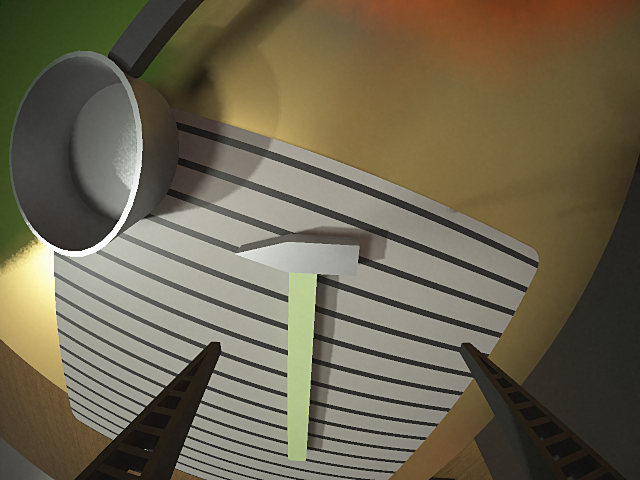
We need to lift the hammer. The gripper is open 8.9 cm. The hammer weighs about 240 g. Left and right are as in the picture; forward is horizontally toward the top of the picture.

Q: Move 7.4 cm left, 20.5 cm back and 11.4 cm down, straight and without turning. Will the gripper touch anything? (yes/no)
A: yes
